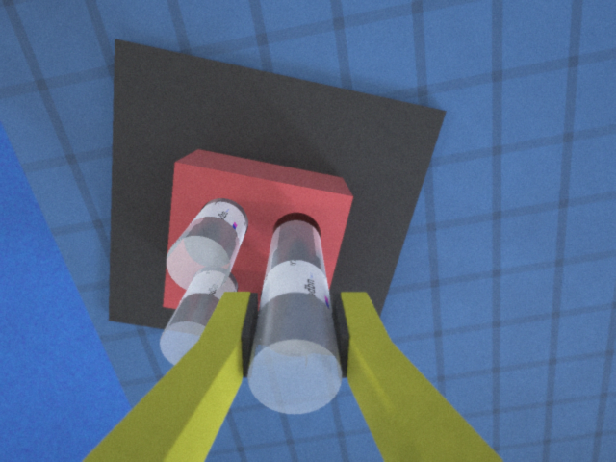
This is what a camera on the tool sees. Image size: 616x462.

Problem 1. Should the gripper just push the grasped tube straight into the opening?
Yes. It's lined up and straight, so push it straight in.
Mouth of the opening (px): (296, 235)
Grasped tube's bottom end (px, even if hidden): (296, 243)
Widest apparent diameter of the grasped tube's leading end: 44 px
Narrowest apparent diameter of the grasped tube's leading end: 40 px
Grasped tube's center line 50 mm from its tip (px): (295, 297)
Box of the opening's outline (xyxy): [271, 212, 320, 257]
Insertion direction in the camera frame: [-0.01, -0.34, 0.94]
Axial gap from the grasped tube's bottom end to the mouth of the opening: 9.8 mm
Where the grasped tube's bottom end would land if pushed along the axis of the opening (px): (296, 235)
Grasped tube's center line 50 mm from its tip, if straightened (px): (296, 297)
